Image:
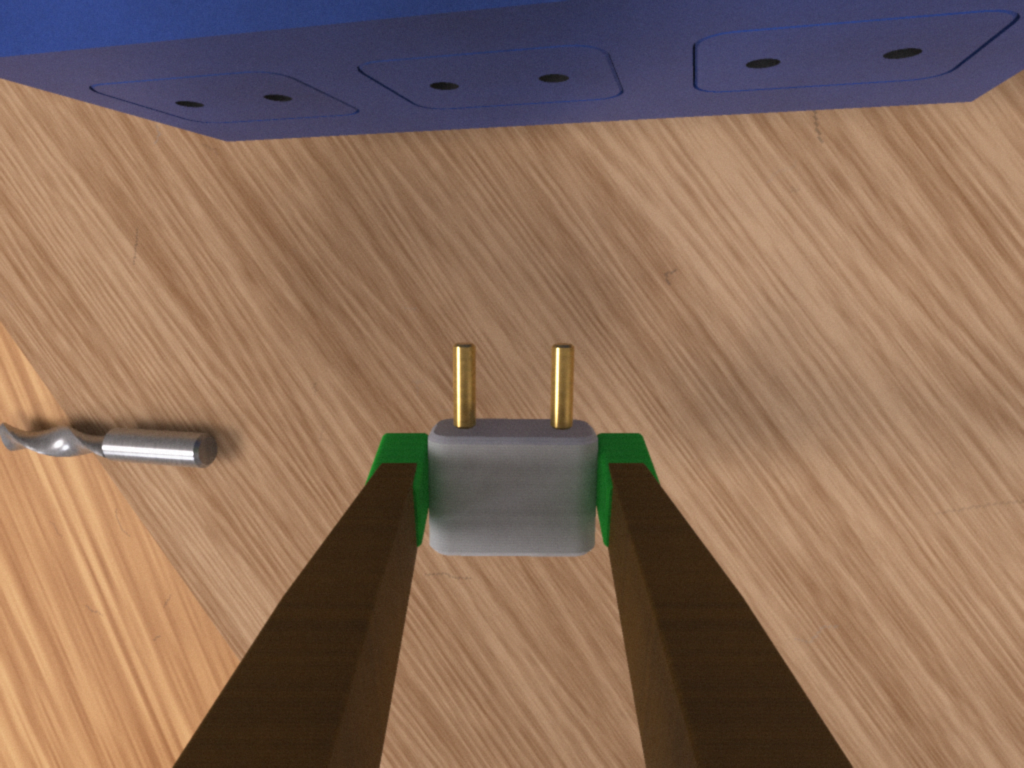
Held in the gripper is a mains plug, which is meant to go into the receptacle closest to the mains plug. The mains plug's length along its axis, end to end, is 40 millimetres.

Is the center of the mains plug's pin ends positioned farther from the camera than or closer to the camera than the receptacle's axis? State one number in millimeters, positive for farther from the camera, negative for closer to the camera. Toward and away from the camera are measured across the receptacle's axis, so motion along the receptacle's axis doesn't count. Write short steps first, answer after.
Tip at [513, 343], receptacle at [497, 82]
Gap along the axis ≈ 44.8 mm
Pushed straight in, it lands at [514, 97]
Its miss has a component of 15.3 px farther from the camera
Scale that way ≈ 1.51 px/mm
Offset = 15.3 / 1.51 = 10.1 mm
So: 10.1

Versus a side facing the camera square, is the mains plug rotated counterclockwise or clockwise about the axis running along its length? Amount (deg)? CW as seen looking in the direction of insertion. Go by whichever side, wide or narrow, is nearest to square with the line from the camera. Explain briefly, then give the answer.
Across its tip, its midline runs from [453, 343] to [574, 344]
Square to the camera, that would run from [453, 343] to [574, 344]
So it's rolled about 0°
So: 0°

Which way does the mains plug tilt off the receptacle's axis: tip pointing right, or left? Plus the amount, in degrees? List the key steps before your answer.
Tip at [513, 343]
30 mm back along its center line: [512, 492]
If it were straight, that would be at [513, 493]
The difference has a component of 0.8 px left
At about 5.01 px/mm, that's 0.8 / 5.01 = 0.2 mm
Its tail end leans asin(0.2 / 30) = 0° that way
So: 0°

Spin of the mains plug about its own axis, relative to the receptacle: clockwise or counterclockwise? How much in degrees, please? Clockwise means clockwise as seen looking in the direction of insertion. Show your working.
Across its tip, its midline runs from [453, 343] to [574, 344]
Matched to the receptacle, that would run from [456, 341] to [573, 346]
So it's rolled about 15° clockwise
So: clockwise, 15°
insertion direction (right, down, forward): [0.00, -0.99, -0.16]
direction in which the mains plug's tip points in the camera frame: [0.01, -0.98, -0.18]
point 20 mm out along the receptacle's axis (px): [498, 205]
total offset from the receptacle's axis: 10.5 mm
